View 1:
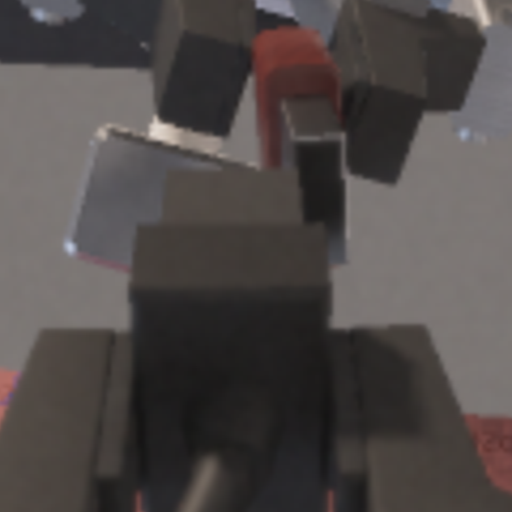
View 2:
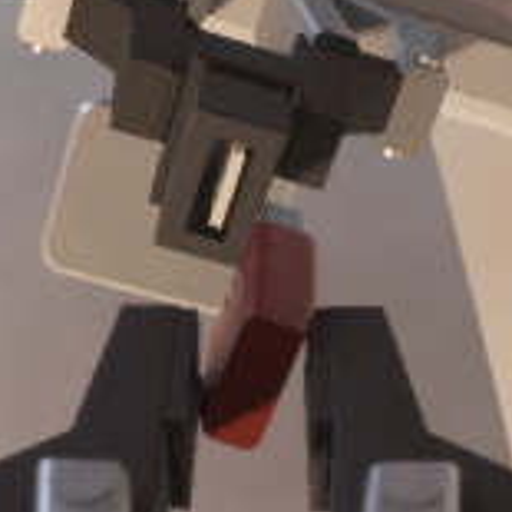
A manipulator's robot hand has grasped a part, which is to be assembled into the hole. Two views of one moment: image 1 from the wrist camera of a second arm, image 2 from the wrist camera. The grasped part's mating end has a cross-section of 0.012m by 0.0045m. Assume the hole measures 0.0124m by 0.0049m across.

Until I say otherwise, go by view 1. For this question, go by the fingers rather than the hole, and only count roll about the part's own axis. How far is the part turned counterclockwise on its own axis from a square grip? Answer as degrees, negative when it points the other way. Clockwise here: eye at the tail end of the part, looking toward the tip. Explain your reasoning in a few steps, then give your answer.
Across its tip, its midline runs from (295, 205) to (348, 201)
Square in the fingers, that would run from (296, 197) to (346, 209)
So it's rolled about 20° clockwise
Answer: -20
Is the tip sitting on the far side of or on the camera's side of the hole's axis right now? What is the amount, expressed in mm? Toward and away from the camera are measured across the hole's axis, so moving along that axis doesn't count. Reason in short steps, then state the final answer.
Tip at (321, 203), hole at (234, 264)
Gap along the axis ≈ 0.9 mm
Pushed straight in, it lands at (322, 208)
Its miss has a component of 51.4 px towards the camera
Scale that way ≈ 10.52 px/mm
Offset = 51.4 / 10.52 = 4.9 mm
Answer: 4.9 mm to the camera's side
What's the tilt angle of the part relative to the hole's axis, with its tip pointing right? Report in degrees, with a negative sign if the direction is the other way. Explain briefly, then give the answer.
Tip at (321, 203)
30 mm back along its center line: (286, 96)
If it were straight, that would be at (307, 77)
The difference has a component of 21.3 px left
At about 9.66 px/mm, that's 21.3 / 9.66 = 2.2 mm
Its tail end leans asin(2.2 / 30) = 4° that way, so its tip points right
Answer: 4
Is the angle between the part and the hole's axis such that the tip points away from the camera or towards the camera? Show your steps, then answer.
Tip at (321, 203)
30 mm back along its center line: (286, 96)
If it were straight, that would be at (307, 77)
The difference has a component of 16.9 px away from the camera
At about 9.01 px/mm, that's 16.9 / 9.01 = 1.9 mm
Its tail end leans asin(1.9 / 30) = 4° that way, so its tip points towards the camera
Answer: towards
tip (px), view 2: (267, 251)
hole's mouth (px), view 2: (219, 191)
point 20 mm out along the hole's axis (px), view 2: (211, 276)
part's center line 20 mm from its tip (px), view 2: (258, 329)
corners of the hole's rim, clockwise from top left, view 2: (214, 136), (255, 149), (224, 243), (183, 231)
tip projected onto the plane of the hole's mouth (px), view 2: (267, 247)
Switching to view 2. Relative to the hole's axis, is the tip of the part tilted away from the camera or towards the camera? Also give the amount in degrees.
5 degrees away
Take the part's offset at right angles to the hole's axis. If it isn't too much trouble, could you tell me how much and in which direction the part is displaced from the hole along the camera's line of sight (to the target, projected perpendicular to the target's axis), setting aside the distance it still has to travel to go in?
6.9 mm away from the camera
